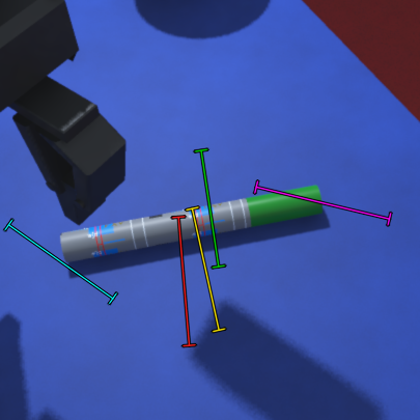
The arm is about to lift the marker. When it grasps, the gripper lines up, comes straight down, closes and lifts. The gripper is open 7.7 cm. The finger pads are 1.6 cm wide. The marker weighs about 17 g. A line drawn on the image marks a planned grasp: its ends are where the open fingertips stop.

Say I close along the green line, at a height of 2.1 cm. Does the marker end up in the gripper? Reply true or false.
false
